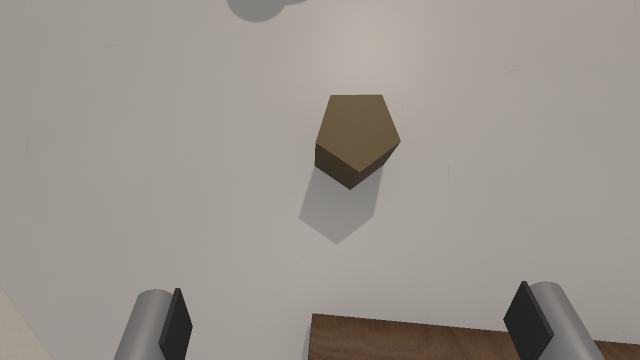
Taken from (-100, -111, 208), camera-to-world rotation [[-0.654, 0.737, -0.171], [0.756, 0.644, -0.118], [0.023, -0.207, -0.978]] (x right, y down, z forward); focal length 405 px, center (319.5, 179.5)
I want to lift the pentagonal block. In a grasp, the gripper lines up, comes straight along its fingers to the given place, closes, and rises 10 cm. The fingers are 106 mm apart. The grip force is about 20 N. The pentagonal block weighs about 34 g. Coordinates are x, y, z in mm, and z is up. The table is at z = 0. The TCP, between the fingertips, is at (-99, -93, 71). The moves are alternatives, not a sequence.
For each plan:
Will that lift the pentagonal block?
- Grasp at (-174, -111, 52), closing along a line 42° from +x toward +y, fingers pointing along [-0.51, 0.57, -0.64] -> No.
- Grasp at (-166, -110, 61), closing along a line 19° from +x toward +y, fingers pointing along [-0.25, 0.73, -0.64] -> No.
